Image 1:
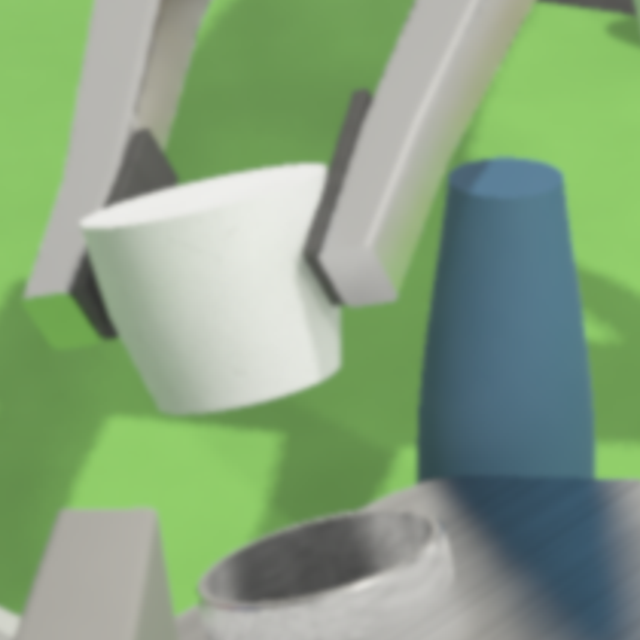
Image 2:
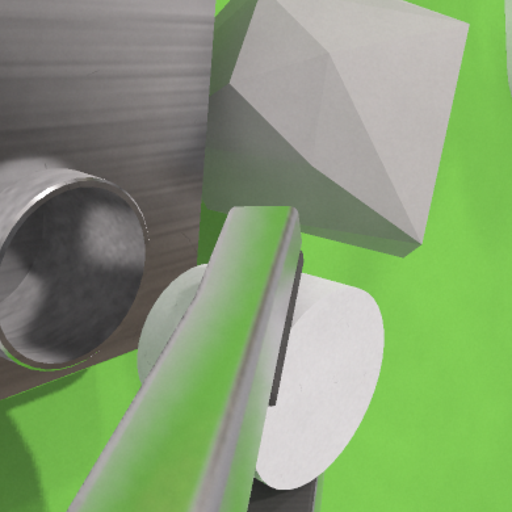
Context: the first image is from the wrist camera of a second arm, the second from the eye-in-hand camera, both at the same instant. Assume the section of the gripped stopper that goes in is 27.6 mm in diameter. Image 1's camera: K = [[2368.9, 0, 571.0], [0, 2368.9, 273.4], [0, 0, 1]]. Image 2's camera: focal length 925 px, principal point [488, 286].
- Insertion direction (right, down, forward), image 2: [-0.89, -0.28, 0.35]
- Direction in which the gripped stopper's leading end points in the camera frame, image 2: [-0.87, -0.30, 0.38]
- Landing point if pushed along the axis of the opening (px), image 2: [83, 292]
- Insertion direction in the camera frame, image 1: [0.22, 0.95, 0.22]
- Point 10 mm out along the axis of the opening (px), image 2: [126, 294]
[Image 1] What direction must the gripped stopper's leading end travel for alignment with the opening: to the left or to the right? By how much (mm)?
3.0 mm right
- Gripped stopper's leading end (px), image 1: [249, 385]
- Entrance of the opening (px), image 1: [319, 555]
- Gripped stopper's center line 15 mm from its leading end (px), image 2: [275, 368]
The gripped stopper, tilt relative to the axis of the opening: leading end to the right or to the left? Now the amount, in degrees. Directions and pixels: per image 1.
1.1° left
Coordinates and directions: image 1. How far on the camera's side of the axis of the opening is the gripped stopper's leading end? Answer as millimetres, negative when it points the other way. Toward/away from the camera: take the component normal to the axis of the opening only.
-1.3
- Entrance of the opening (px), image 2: [76, 276]
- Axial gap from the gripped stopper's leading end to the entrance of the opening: 22.3 mm
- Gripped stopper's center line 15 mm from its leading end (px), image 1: [220, 263]
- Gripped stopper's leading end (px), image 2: [195, 334]
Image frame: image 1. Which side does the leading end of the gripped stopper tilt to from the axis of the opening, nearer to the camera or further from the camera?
Nearer
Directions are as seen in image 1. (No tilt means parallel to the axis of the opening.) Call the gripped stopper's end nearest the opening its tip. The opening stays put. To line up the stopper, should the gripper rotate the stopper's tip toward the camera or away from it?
Rotate the tip 2.0° away from the camera.
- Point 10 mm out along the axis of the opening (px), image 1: [299, 478]
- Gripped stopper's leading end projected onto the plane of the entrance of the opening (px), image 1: [294, 558]
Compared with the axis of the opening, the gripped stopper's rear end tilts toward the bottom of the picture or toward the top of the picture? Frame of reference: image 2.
Down
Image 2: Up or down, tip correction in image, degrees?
Down 1.7°
